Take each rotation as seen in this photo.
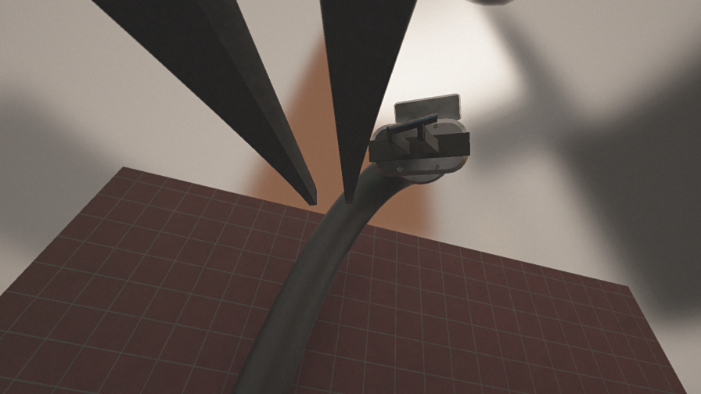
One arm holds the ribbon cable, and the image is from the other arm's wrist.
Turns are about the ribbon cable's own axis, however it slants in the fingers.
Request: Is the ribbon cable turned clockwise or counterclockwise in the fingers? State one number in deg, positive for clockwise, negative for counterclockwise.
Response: -11

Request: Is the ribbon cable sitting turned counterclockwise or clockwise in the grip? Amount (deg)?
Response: counterclockwise, 11°
